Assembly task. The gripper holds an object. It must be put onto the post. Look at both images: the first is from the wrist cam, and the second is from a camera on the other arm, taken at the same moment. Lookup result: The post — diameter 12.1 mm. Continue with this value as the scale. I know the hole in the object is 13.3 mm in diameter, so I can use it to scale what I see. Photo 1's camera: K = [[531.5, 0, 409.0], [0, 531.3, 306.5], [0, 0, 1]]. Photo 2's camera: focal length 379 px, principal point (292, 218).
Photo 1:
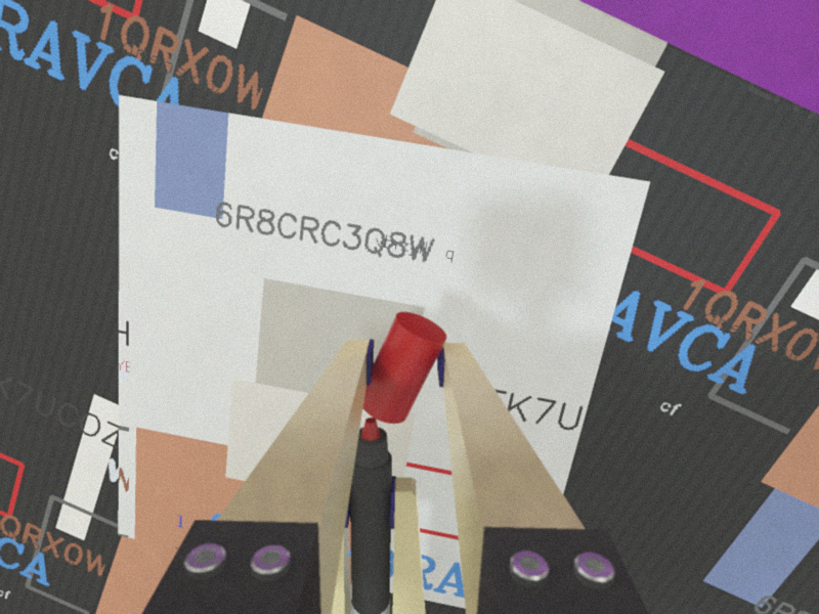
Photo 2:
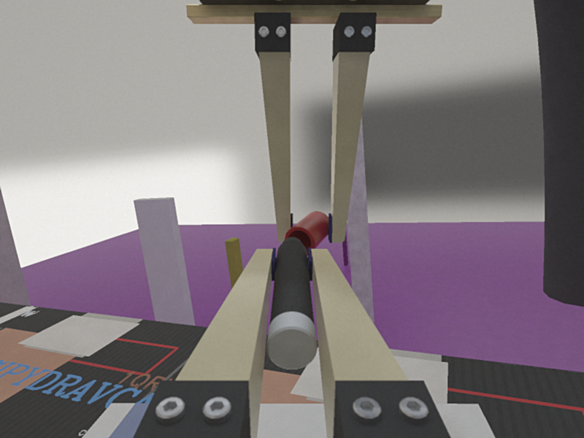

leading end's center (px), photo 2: (299, 242)
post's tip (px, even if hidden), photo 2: (292, 243)
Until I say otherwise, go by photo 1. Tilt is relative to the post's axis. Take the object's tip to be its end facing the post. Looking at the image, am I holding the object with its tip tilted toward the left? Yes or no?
Yes
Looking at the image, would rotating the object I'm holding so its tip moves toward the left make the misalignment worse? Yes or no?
Yes
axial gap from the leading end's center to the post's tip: 4.5 mm
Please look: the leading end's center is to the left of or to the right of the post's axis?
right
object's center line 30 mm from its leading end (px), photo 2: (317, 225)
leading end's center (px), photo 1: (382, 407)
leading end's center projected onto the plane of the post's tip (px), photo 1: (382, 418)
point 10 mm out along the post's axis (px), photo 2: (292, 236)
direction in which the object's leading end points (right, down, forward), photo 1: [-0.40, 0.85, 0.34]
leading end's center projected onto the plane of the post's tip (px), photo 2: (299, 245)
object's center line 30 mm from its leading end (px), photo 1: (419, 329)
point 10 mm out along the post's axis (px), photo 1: (370, 393)
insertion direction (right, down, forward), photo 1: [-0.03, 0.93, 0.36]
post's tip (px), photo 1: (370, 420)
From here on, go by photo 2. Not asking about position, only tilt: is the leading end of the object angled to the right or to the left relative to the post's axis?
left
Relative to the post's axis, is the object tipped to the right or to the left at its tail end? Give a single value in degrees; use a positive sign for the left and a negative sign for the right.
-21.9
